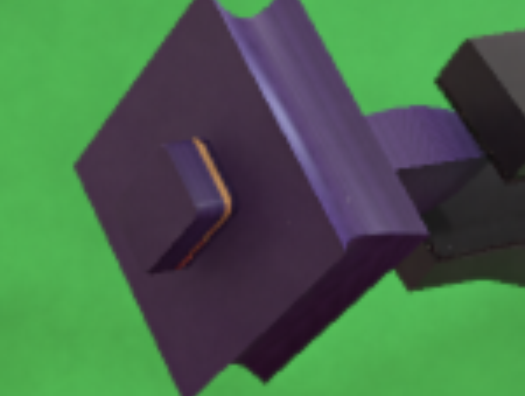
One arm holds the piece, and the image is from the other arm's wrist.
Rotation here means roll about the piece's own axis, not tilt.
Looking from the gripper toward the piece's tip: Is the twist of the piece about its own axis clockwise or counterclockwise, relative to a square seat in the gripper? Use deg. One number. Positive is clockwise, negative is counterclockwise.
-6
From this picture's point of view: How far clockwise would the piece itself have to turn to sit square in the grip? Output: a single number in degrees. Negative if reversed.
-6
